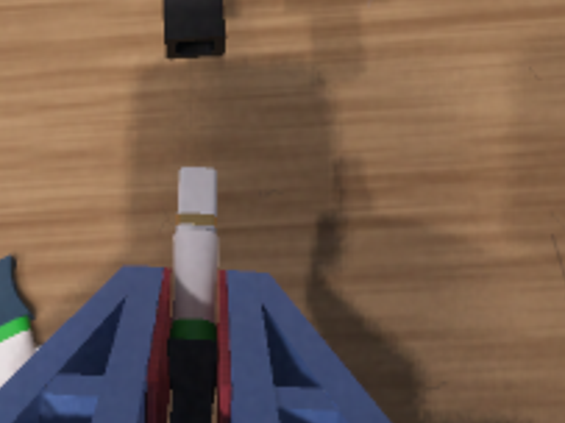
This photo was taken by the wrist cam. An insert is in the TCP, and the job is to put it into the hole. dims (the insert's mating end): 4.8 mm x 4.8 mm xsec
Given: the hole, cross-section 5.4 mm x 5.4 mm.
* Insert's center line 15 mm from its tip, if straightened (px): (206, 301)
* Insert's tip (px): (198, 176)

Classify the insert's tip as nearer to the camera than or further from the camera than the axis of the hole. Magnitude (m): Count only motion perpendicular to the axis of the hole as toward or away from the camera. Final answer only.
0.001 m nearer

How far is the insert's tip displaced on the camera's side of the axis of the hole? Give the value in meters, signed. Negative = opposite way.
+0.001
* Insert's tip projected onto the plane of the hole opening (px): (189, 46)

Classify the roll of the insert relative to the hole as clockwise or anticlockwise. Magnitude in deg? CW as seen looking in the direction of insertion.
Unclear from this view: somewhere between 18° clockwise and 17° anticlockwise. A closer look or another angle would help.

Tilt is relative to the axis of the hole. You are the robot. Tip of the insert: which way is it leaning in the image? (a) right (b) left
a
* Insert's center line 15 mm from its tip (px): (194, 292)
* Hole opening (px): (195, 48)
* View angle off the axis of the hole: 71°

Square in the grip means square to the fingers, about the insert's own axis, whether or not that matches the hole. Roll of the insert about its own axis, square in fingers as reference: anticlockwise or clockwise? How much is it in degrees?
Unclear from this view: probably between 11° clockwise and 24° anticlockwise. I'd look again from closer, or from another side.

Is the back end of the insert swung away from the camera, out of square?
No

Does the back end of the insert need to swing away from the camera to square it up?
Yes

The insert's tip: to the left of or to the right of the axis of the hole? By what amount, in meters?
0.001 m left

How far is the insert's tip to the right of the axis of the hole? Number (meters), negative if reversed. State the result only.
-0.001
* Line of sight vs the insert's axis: 61°
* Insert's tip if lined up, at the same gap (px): (204, 177)
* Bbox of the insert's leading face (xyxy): [179, 166, 217, 186]

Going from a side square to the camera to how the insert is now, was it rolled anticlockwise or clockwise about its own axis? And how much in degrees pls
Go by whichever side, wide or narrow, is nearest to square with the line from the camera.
Unclear from this view: probably between 15° clockwise and 20° anticlockwise. A closer look or another angle would help.
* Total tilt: 19°
